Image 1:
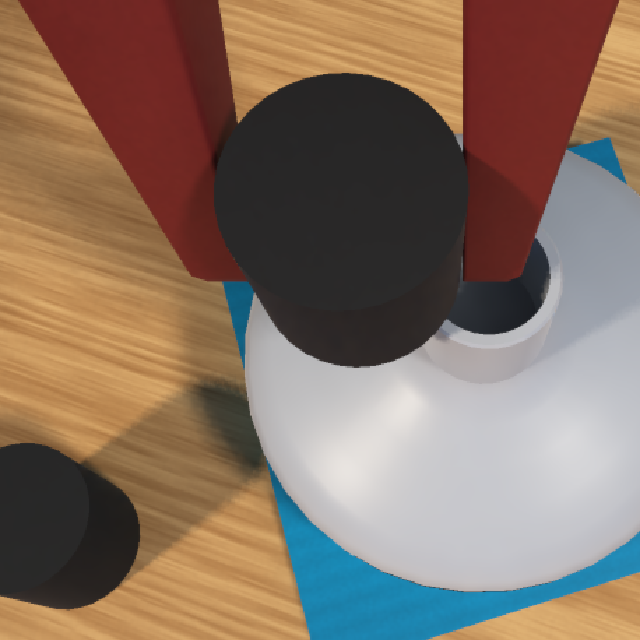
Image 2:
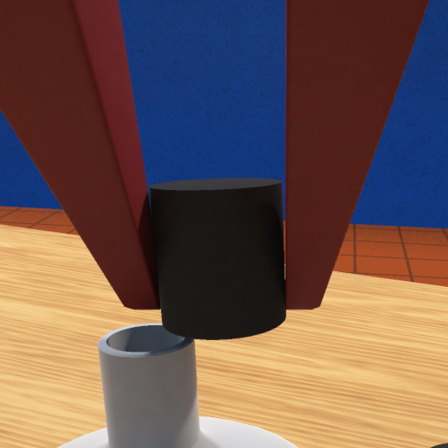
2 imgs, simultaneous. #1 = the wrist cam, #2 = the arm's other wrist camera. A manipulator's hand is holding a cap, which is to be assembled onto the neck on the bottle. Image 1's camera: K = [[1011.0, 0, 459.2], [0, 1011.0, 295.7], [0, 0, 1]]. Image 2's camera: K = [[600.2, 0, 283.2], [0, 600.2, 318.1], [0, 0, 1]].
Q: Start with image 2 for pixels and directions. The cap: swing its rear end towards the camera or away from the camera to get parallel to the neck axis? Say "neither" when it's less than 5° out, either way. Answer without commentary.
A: neither
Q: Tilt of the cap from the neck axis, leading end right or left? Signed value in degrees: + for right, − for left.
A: 1.1
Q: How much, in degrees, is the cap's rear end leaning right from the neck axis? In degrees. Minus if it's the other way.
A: -1.1
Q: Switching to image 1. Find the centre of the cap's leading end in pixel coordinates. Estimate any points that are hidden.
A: (359, 268)
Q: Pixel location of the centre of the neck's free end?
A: (488, 274)
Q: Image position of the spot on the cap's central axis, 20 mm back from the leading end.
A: (344, 198)
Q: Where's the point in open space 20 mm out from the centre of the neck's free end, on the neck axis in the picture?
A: (496, 204)
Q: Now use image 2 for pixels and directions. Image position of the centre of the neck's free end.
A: (146, 337)
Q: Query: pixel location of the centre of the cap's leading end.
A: (224, 319)
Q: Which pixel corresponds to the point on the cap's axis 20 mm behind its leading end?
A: (217, 198)
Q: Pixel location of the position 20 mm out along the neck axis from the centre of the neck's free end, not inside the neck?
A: (136, 218)
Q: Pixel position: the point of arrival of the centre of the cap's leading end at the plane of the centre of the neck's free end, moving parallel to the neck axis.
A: (225, 336)
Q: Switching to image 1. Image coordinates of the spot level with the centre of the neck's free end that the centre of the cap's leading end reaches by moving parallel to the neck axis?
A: (362, 277)
